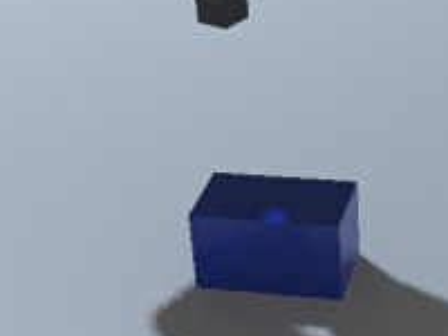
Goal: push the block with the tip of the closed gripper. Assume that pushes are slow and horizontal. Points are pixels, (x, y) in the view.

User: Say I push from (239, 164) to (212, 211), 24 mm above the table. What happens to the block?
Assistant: It slides, and turns counterclockwise by about 35° (seen from above).
